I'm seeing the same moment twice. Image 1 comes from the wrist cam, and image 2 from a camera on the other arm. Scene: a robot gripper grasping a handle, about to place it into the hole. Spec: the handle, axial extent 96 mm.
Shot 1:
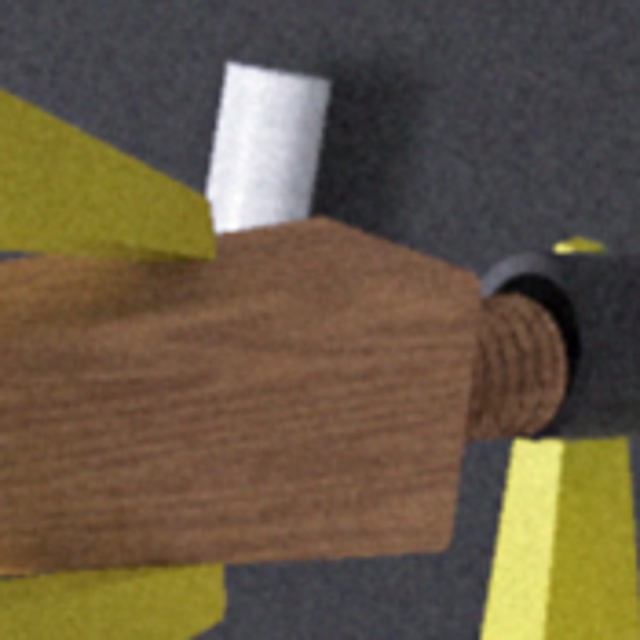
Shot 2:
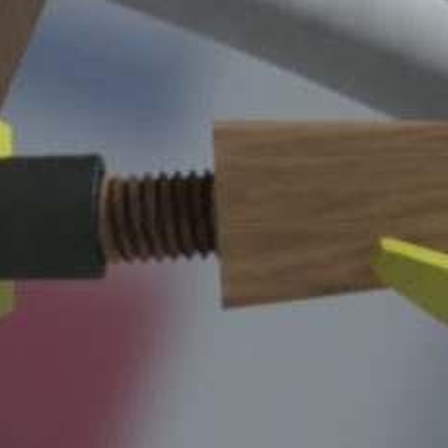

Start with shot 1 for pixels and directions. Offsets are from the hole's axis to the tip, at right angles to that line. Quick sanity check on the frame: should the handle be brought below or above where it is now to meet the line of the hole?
Above
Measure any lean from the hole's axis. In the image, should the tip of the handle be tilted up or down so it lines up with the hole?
down
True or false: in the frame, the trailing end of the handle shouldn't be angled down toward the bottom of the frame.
True
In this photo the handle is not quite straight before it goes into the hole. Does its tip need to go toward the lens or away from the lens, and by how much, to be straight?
Away from the lens, 3°
